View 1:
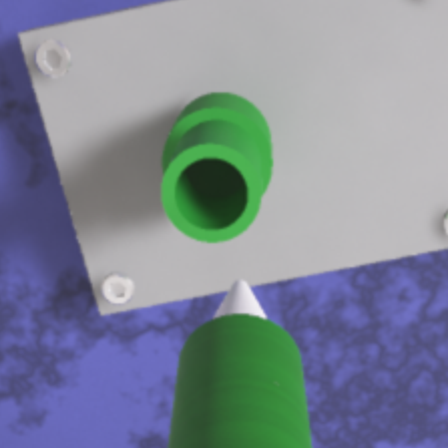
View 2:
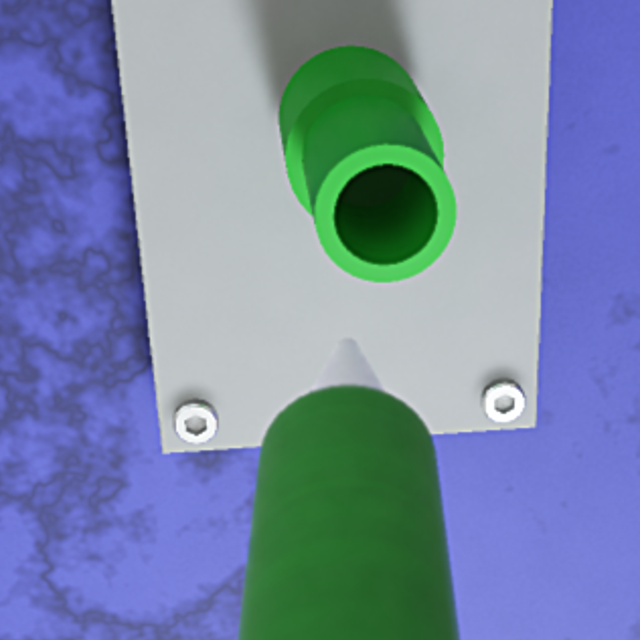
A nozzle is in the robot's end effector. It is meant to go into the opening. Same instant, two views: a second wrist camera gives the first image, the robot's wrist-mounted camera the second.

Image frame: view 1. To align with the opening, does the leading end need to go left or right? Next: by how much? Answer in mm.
4.8 mm left

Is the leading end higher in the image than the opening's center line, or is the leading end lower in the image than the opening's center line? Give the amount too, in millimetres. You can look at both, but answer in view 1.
5.9 mm lower

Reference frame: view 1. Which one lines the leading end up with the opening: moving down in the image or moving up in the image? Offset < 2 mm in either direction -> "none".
up

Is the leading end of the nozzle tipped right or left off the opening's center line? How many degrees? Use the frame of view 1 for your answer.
1 degree left

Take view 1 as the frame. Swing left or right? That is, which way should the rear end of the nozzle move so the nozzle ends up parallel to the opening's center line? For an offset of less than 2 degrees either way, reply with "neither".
neither

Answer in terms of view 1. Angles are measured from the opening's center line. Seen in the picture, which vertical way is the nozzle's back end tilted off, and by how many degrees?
Down, 5°

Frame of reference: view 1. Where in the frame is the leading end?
[239, 287]

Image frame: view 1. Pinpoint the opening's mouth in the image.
[211, 194]

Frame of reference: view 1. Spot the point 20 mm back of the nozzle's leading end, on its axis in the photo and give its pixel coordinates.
[240, 360]

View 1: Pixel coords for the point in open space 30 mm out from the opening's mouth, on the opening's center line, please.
[200, 252]

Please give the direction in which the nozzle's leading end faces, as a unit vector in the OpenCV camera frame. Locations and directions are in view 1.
[-0.03, -0.48, 0.88]

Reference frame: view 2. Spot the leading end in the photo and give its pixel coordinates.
[347, 348]

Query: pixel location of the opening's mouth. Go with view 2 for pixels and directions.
[386, 215]

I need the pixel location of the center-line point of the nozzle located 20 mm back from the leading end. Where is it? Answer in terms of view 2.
[348, 452]

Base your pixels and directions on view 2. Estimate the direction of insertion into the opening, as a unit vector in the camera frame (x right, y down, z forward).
[-0.12, -0.47, 0.87]

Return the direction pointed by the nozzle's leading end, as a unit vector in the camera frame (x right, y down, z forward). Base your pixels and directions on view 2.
[-0.03, -0.48, 0.88]

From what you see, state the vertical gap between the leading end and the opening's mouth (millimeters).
26.5

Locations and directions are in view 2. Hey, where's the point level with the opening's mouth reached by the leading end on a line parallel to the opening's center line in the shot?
[325, 250]

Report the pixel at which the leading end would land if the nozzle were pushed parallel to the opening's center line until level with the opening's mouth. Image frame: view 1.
[243, 231]

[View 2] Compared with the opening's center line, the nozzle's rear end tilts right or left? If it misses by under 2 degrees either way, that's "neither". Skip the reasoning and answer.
left

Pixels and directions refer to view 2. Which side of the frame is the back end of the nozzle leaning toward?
Left

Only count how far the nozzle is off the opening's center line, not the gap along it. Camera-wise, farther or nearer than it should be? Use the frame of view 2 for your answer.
Farther
